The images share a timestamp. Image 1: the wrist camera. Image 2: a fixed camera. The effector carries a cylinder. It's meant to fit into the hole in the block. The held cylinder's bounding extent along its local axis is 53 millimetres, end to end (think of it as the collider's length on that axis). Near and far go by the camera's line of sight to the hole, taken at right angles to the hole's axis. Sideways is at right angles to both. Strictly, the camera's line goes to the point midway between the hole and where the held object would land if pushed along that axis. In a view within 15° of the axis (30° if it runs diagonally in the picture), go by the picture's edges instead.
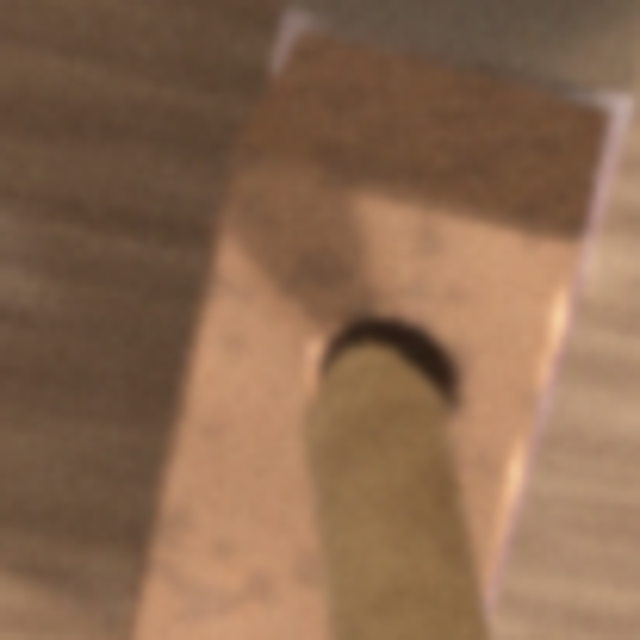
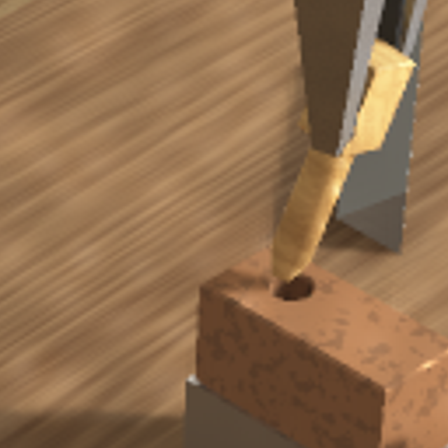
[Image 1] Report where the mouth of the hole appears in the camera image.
(384, 380)
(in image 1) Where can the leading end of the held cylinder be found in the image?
(366, 374)
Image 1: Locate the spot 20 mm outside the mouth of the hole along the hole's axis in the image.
(333, 528)
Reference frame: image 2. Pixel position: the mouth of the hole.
(290, 286)
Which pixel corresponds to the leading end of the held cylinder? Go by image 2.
(282, 274)
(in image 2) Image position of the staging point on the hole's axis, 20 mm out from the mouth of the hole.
(296, 205)
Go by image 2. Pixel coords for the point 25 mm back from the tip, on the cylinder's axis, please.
(324, 170)
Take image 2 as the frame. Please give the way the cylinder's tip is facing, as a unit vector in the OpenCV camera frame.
[-0.26, 0.81, 0.53]
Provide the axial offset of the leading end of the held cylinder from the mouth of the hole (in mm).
2.6
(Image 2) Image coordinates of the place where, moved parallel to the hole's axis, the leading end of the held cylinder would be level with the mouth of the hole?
(281, 285)
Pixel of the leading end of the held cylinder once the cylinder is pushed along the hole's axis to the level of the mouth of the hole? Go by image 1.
(373, 357)
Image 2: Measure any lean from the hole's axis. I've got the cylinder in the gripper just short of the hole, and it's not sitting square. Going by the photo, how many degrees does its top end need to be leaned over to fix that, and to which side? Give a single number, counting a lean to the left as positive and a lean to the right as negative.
16°
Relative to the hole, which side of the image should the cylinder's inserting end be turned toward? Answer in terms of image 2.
Right
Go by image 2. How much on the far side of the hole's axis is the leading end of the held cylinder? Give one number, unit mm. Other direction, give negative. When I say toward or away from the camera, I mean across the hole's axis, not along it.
0.2
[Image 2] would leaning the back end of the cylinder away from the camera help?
no
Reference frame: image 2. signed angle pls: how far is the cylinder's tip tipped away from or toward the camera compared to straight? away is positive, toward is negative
-7°
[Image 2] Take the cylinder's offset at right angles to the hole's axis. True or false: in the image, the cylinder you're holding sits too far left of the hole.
True
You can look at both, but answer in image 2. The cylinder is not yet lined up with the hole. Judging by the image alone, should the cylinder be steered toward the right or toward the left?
Toward the right
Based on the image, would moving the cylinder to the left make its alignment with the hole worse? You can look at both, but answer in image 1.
Yes
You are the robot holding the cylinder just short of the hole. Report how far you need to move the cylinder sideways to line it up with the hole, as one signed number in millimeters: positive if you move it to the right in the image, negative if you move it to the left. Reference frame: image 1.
+1.2 mm
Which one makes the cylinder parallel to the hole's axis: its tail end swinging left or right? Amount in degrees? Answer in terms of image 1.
16 degrees left
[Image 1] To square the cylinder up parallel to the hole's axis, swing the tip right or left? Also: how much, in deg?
16 degrees right
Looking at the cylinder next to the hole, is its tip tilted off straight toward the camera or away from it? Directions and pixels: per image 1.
Its tip is tilted off toward the camera.
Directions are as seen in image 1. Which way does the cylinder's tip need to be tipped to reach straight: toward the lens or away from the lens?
Away from the lens, by 7°.
